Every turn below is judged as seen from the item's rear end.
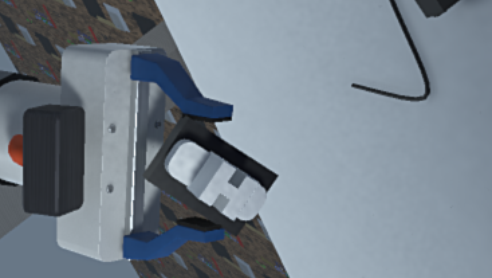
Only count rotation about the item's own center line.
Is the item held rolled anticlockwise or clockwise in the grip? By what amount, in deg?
31.4 deg anticlockwise
